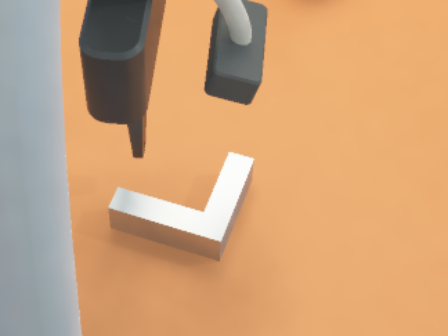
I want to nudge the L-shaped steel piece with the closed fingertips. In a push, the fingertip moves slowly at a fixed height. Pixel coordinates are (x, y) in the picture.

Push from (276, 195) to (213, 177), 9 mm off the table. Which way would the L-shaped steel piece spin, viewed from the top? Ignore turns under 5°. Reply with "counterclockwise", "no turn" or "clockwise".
counterclockwise
